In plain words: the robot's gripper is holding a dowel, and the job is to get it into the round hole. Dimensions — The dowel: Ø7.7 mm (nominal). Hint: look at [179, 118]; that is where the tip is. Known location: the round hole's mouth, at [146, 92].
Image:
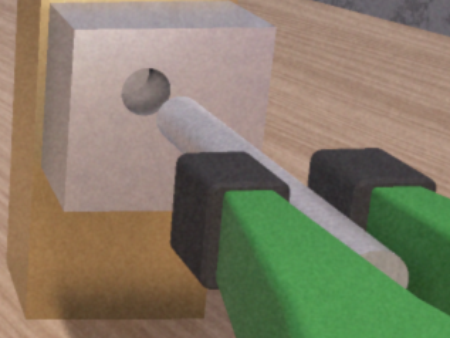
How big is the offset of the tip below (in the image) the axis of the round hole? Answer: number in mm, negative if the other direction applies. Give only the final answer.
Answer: -1

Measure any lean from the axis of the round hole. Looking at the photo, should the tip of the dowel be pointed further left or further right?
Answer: It should be pointed further right.

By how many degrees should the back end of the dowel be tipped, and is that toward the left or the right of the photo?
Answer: 2°, toward the left.

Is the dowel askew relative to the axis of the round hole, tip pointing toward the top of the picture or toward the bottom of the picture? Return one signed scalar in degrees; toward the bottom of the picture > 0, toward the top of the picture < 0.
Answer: 1

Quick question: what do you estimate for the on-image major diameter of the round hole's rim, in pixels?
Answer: 51

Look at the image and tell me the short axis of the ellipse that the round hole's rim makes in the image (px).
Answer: 46

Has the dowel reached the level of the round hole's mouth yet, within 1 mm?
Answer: No

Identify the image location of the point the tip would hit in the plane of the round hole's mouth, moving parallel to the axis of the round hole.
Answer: [146, 85]

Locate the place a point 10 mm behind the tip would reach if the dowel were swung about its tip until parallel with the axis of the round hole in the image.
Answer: [195, 134]
